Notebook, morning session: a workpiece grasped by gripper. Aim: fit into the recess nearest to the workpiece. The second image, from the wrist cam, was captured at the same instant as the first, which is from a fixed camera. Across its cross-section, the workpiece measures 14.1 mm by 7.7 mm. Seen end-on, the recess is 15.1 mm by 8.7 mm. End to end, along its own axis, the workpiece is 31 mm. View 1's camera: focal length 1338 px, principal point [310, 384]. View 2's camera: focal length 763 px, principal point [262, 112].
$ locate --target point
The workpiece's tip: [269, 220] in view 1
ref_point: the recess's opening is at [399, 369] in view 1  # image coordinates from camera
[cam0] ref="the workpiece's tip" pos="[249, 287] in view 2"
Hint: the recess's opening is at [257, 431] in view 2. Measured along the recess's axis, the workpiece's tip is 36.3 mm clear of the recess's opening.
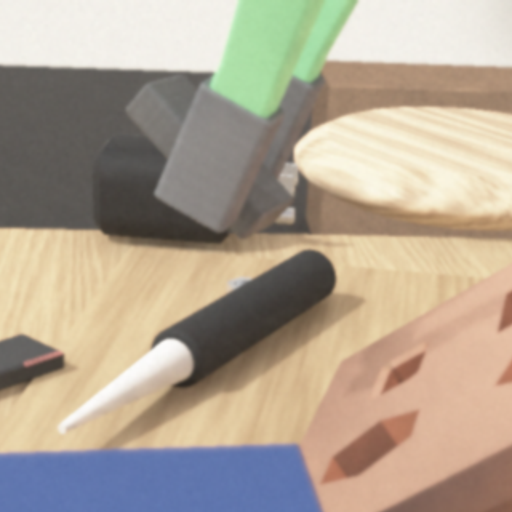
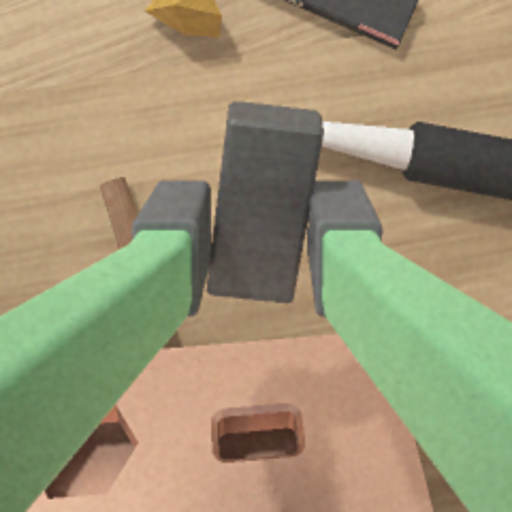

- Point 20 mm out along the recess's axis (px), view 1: [339, 282]
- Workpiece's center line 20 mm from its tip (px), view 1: [195, 138]
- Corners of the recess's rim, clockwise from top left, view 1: [386, 365], [424, 343], [413, 375], [373, 396]
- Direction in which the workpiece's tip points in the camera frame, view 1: [0.67, 0.74, -0.01]
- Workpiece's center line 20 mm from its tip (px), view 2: [265, 181]
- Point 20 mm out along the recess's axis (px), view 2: [254, 369]
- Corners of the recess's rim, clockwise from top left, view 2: [216, 414], [294, 407], [300, 450], [218, 457]
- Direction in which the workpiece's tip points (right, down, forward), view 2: [-0.13, 0.90, 0.42]
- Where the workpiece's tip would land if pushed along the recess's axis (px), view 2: [255, 410]
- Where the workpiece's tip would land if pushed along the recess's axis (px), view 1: [380, 380]
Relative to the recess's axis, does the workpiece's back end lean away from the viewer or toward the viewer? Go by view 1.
Away
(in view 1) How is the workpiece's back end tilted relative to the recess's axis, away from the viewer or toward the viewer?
Away
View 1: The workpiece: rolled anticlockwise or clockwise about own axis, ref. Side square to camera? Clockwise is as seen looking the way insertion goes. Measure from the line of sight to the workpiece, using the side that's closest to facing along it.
Clockwise
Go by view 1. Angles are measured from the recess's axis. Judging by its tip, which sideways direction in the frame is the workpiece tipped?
Right
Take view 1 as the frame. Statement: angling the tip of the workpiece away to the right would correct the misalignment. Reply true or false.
false
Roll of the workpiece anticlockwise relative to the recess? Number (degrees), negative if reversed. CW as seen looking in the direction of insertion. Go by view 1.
-5.4
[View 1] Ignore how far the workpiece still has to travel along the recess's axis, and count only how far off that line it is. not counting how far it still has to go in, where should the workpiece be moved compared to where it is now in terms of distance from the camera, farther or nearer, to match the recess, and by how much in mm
nearer, 1 mm
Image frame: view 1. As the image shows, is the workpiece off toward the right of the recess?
No
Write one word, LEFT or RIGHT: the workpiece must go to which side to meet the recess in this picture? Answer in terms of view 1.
RIGHT
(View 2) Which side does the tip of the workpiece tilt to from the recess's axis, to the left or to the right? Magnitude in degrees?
9.2 degrees left
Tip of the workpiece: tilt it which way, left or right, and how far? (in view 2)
9.2° to the right
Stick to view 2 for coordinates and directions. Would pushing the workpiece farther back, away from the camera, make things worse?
Yes
